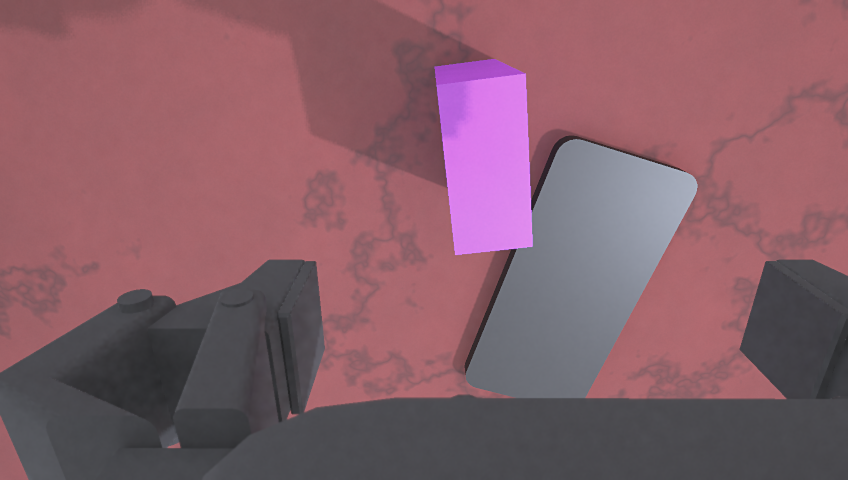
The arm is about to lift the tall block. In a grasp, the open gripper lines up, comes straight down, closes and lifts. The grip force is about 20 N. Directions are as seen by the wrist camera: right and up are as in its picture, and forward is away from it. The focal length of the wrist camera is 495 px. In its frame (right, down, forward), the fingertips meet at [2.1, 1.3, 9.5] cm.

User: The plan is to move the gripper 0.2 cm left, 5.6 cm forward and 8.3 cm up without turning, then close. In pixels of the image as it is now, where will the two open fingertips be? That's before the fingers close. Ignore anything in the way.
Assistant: [351, 9] and [620, 7]

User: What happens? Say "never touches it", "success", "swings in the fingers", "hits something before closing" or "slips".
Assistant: never touches it
